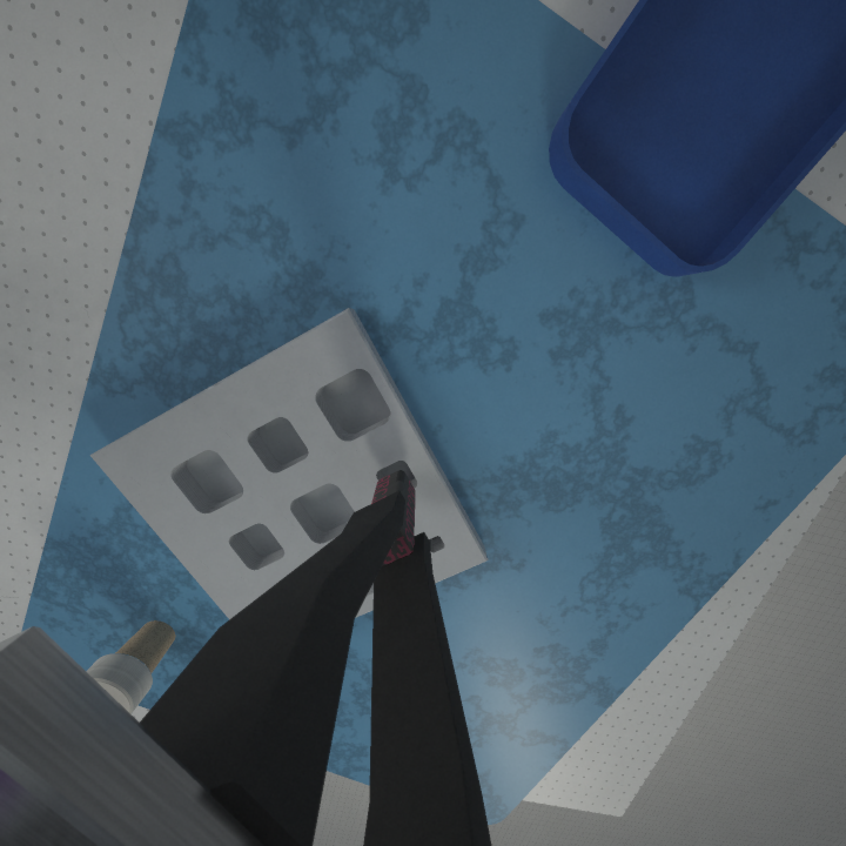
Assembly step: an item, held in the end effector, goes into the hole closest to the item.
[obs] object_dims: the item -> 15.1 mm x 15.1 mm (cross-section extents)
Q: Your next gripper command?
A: It's lined up and straight, so guide it straight in.

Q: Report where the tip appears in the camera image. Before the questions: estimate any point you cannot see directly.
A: (396, 487)

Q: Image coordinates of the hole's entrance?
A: (396, 479)

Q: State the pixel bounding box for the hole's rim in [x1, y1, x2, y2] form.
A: [373, 458, 419, 500]

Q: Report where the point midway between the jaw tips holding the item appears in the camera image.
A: (392, 527)

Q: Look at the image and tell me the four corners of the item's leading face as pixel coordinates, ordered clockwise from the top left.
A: (377, 481), (402, 469), (415, 492), (391, 504)

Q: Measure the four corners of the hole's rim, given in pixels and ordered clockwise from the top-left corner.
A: (373, 472), (403, 458), (419, 486), (390, 500)

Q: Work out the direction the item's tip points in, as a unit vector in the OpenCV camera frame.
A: [-0.01, -0.28, 0.96]

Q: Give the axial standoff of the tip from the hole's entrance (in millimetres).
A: 7.5 mm

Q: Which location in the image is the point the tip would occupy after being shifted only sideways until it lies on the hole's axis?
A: (395, 486)

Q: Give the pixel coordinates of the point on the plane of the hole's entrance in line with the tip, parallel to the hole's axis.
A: (397, 480)

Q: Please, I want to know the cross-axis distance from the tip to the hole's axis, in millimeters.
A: 0.6 mm
